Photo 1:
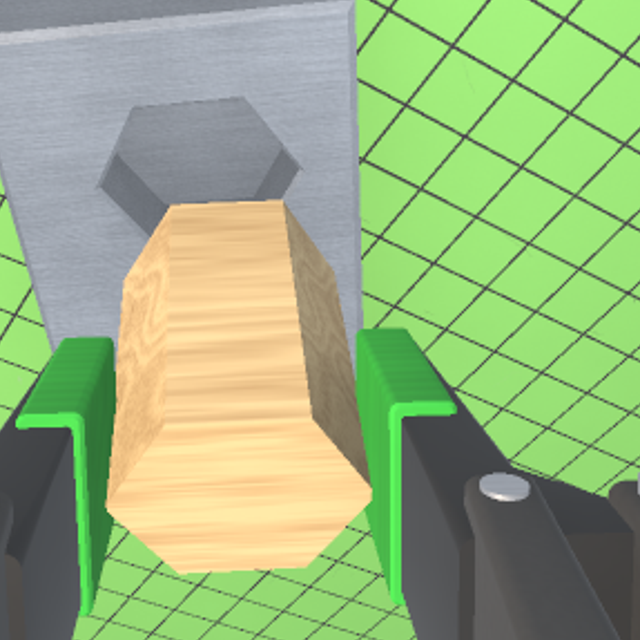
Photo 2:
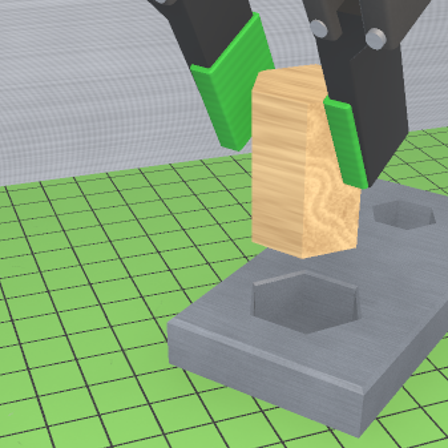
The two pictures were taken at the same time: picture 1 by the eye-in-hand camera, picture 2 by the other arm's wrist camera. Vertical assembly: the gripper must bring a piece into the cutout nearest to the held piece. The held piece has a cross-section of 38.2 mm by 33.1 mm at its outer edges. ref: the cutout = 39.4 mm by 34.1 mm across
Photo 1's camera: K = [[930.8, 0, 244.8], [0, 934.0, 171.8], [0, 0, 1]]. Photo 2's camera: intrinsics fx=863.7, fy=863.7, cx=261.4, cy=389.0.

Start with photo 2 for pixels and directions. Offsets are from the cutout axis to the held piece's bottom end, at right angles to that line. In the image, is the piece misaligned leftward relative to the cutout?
Yes
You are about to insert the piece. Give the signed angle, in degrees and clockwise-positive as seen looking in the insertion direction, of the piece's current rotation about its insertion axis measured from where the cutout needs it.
+4°
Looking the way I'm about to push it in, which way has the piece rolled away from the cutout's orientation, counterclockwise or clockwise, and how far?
Clockwise, 4°.
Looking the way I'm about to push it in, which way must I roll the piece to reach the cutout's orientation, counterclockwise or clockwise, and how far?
Counterclockwise, 4°.
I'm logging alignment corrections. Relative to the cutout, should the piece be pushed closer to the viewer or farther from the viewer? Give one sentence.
It should be pushed closer to the viewer.
